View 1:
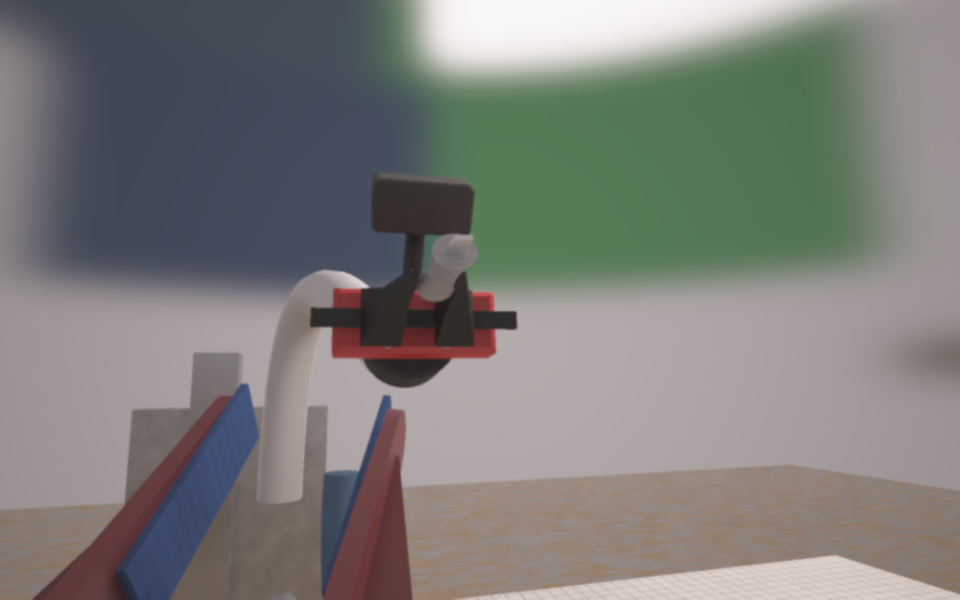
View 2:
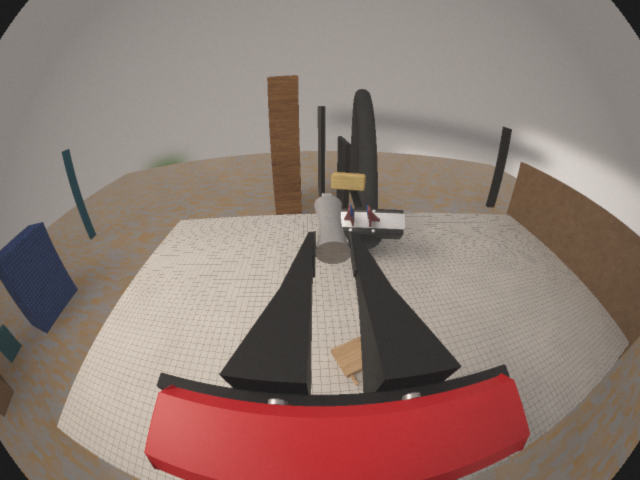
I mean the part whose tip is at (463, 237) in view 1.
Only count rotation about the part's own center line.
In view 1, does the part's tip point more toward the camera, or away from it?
toward
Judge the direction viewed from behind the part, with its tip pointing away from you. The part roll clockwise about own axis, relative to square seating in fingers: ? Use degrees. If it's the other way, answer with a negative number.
4
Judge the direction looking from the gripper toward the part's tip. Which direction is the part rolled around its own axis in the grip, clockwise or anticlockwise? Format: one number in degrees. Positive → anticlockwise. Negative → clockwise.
-4
